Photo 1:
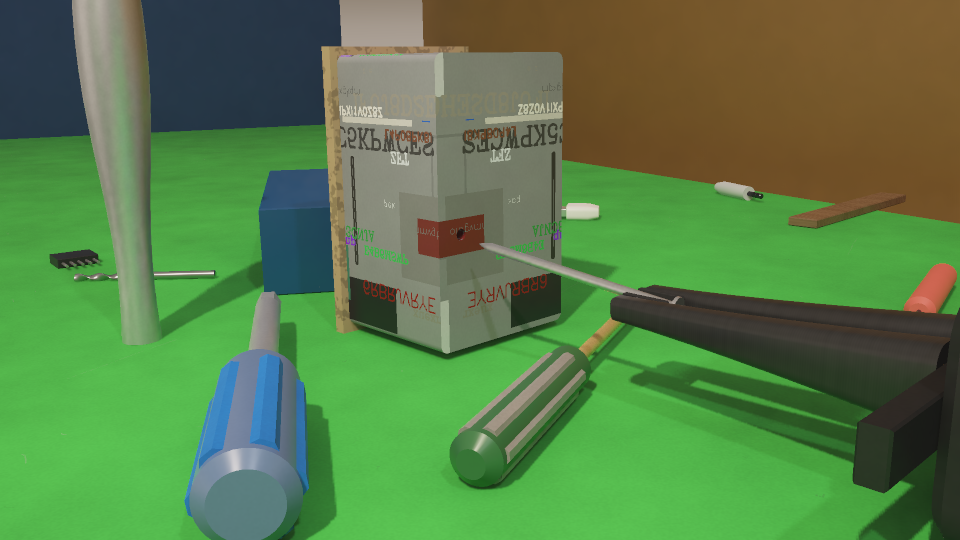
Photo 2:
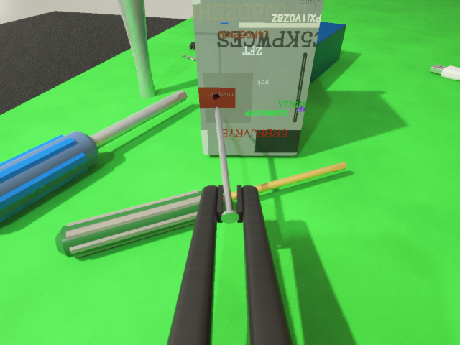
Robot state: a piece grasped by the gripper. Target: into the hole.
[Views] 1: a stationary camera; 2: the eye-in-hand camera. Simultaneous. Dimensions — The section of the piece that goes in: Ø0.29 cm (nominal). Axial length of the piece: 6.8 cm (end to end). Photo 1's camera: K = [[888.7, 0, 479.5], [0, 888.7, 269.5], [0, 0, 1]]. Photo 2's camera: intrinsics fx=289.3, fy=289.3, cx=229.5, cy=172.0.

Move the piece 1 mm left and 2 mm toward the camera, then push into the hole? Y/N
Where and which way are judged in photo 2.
No. Tilt the piece's rear end 7.1° left and 7.0° toward the camera, pivoting on its tip. Then make that move, and slide it straight in.

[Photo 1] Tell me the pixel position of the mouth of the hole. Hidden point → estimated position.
x=461, y=234

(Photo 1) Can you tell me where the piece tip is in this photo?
x=479, y=243

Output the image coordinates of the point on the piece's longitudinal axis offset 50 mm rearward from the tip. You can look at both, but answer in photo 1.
x=618, y=289

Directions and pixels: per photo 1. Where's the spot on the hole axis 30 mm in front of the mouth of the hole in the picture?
x=531, y=247

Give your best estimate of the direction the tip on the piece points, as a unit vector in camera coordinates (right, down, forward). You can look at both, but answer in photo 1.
[-0.76, -0.27, 0.59]

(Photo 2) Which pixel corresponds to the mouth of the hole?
x=216, y=97

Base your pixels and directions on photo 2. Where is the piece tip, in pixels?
x=217, y=107

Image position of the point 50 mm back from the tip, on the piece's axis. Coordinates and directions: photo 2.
x=225, y=179

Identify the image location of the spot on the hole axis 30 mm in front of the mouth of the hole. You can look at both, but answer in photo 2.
x=213, y=125

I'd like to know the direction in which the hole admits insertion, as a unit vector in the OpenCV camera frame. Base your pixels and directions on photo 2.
[0.01, -0.62, 0.78]

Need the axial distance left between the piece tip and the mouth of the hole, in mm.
8 mm

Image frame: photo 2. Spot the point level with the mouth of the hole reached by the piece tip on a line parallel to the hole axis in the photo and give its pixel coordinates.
x=217, y=100

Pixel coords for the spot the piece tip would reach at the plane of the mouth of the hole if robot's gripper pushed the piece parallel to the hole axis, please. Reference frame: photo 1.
x=462, y=240

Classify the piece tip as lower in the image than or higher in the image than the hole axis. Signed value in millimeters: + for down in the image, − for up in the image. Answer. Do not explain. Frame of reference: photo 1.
2

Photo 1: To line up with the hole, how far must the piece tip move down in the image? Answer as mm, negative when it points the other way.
-2

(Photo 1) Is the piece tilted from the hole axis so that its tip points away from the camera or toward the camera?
toward

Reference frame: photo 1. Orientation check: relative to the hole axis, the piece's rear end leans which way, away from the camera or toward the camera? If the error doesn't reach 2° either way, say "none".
away

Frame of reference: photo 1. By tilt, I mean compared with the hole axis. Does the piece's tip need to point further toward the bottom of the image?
Yes

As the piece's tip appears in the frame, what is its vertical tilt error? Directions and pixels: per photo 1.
Tip tilted up
